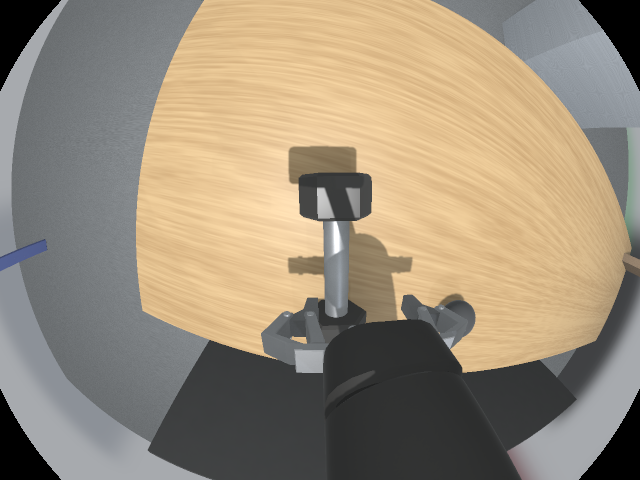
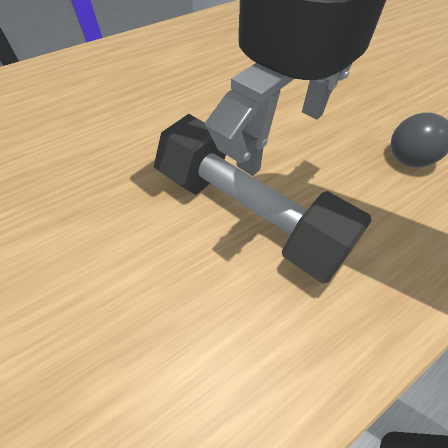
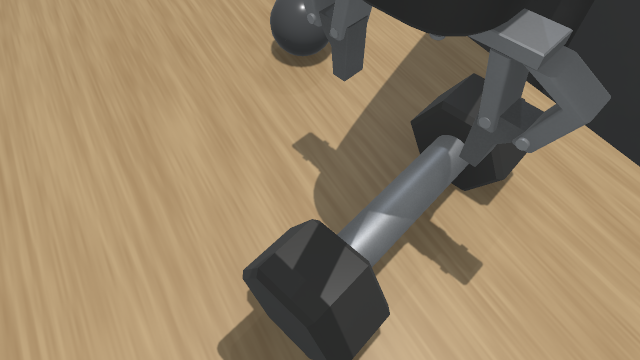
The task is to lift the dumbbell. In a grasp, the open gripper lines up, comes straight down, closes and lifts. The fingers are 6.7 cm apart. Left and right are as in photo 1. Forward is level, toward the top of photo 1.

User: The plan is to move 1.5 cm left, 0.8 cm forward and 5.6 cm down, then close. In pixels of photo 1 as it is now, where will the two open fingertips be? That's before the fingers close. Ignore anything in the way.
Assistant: (303, 268) and (370, 267)

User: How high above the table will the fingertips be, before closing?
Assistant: 2.6 cm

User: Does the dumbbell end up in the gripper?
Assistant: Yes

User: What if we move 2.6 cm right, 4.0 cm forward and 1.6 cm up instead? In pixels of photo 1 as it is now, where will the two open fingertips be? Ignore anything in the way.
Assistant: (359, 263) and (449, 261)

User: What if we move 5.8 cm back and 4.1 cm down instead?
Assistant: (318, 330) and (380, 328)
